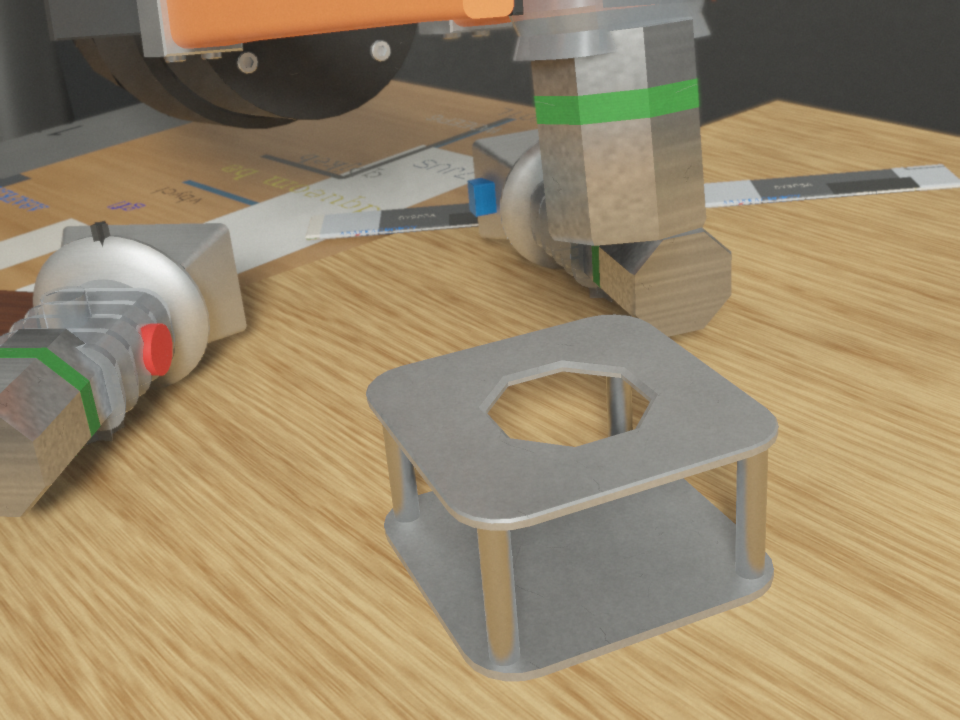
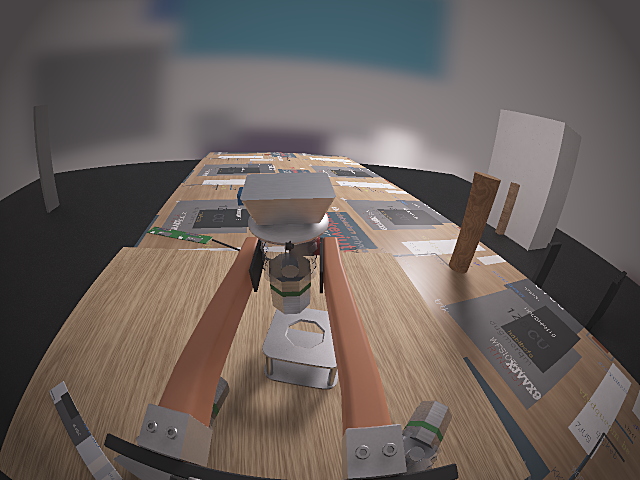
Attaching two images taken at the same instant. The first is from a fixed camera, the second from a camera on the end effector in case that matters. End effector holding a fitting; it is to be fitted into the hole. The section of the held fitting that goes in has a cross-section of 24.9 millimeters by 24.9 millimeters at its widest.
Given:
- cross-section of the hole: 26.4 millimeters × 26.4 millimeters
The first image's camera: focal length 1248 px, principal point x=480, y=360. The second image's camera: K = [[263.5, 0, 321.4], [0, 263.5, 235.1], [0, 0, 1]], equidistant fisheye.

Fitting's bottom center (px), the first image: x=628, y=227
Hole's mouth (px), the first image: x=568, y=400
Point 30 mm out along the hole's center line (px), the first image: x=559, y=237
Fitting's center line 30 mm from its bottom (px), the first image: x=612, y=38
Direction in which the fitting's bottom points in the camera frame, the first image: [0.12, 0.95, 0.29]
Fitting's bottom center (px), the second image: x=291, y=300
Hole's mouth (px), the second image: x=305, y=333
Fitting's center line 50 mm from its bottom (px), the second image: x=288, y=242
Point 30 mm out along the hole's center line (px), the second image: x=308, y=303
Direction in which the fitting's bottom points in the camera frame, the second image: [-0.05, 0.80, 0.59]
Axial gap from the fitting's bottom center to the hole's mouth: 29.4 mm
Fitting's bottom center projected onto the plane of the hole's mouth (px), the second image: x=289, y=329
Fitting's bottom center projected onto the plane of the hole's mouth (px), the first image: x=632, y=386
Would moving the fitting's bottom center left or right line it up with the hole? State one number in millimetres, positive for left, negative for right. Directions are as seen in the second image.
-11.7
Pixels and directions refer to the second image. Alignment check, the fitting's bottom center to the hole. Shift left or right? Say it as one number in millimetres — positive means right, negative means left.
+11.7
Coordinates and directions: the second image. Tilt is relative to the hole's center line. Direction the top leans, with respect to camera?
Toward the camera.
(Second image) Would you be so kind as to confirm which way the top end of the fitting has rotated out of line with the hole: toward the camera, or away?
Toward
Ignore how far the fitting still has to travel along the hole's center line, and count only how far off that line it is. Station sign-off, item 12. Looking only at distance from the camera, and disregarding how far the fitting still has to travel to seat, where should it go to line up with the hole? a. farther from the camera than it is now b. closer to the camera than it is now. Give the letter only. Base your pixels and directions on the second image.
b
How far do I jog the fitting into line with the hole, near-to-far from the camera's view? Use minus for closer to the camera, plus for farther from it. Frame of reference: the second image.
-2.8 mm
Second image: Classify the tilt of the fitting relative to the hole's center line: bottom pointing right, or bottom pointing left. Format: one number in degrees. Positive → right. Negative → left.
+3.1
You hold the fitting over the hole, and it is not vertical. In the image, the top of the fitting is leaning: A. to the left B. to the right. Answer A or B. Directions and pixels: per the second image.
A
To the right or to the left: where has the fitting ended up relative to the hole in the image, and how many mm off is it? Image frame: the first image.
To the right, 11.2 mm
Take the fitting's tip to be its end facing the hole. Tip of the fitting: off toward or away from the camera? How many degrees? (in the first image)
Toward, 9.9°
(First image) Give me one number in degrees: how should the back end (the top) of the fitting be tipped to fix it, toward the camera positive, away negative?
+9.9°
